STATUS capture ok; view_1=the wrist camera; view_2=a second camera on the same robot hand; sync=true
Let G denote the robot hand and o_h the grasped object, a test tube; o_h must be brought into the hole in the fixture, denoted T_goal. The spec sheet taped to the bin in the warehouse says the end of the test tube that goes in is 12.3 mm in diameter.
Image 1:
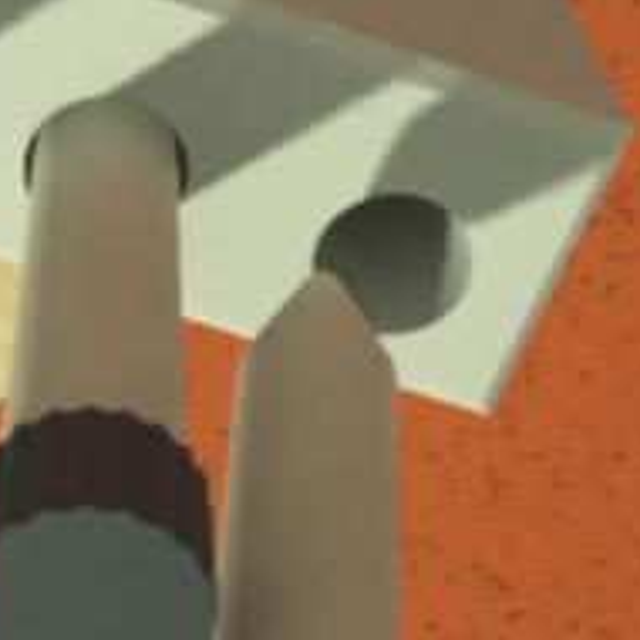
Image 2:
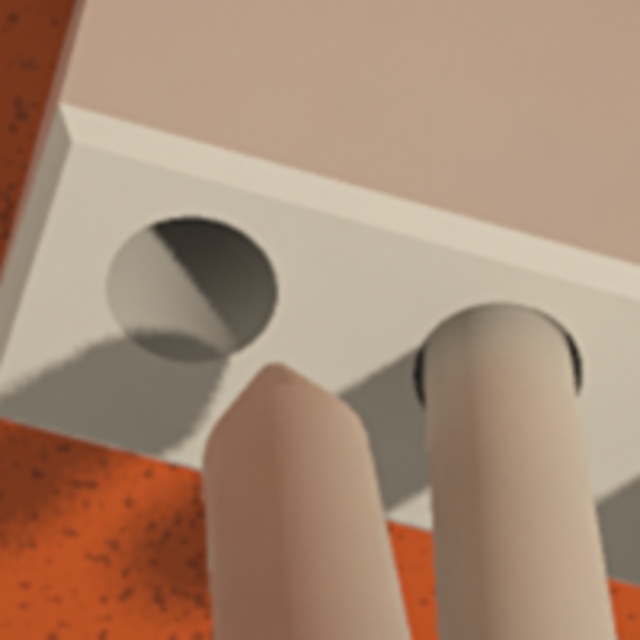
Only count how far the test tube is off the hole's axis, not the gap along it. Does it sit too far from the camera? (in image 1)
No.
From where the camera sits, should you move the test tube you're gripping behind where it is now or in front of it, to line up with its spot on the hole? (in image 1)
Behind
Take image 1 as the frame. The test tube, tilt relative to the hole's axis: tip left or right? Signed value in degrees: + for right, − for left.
8
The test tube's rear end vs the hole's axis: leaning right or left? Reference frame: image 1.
left
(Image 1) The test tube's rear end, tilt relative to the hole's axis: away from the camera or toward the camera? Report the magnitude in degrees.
away, 6 degrees
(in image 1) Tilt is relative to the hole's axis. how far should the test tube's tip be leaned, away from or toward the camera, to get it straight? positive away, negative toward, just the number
+6°
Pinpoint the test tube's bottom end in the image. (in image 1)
(322, 286)
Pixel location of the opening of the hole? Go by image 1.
(392, 265)
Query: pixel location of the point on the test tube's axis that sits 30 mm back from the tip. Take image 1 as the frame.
(307, 578)
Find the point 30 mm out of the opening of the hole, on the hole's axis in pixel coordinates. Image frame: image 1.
(445, 495)
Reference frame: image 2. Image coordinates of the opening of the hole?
(192, 290)
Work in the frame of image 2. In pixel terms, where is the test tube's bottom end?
(274, 380)
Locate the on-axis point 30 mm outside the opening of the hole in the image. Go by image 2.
(158, 562)
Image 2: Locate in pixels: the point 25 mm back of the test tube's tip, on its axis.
(303, 582)
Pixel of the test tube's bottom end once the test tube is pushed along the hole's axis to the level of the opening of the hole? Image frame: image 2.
(278, 317)
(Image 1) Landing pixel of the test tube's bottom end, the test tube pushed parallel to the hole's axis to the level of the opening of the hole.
(313, 235)
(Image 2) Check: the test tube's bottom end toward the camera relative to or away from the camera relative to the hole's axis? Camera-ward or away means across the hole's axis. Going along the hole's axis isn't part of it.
away
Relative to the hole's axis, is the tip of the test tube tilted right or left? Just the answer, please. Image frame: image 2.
left
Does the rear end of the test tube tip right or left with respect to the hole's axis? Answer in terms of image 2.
right
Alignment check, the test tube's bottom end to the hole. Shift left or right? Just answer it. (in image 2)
left
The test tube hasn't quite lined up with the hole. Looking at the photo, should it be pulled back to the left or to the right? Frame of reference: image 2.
It should be pulled back to the left.
